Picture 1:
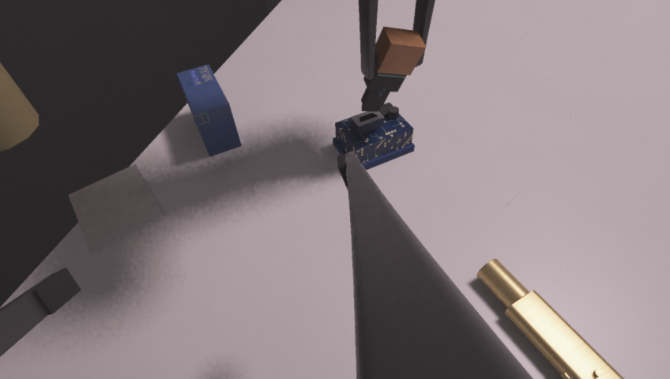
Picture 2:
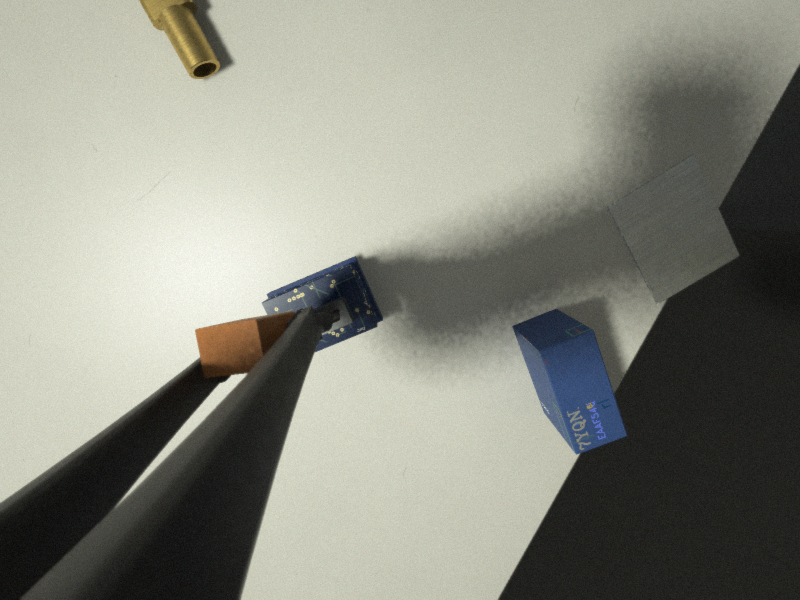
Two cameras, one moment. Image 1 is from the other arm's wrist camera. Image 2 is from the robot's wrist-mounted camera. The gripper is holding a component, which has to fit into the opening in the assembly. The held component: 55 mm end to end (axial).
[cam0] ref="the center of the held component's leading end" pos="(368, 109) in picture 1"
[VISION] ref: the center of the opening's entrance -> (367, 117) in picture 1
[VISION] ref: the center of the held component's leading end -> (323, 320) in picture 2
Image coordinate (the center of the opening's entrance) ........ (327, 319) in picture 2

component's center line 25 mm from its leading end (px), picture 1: (383, 79)
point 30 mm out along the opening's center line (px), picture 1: (368, 78)
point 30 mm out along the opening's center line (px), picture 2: (313, 341)
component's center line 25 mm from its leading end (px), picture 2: (289, 331)
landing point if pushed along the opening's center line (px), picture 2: (326, 316)
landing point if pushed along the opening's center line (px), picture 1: (368, 118)
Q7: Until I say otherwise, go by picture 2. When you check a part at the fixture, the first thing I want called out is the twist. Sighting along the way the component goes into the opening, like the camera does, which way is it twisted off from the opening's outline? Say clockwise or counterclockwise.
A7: clockwise
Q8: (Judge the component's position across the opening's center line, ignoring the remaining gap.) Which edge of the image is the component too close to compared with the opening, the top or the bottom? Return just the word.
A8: top
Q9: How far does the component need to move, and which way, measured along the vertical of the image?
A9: 1.6 mm toward the bottom
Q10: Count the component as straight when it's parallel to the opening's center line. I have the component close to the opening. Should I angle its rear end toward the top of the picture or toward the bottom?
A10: Bottom
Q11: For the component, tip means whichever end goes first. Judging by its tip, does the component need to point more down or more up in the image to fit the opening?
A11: up
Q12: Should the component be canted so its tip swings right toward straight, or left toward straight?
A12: Left
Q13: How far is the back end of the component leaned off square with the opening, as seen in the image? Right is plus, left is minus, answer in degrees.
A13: -19°
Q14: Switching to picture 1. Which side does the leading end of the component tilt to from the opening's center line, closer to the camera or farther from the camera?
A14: farther
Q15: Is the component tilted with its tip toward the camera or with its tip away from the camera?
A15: It's tilted 4° with its tip away from the camera.
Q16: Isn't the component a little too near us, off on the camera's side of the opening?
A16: Yes
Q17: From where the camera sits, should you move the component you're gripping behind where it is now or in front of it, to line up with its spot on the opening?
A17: Behind
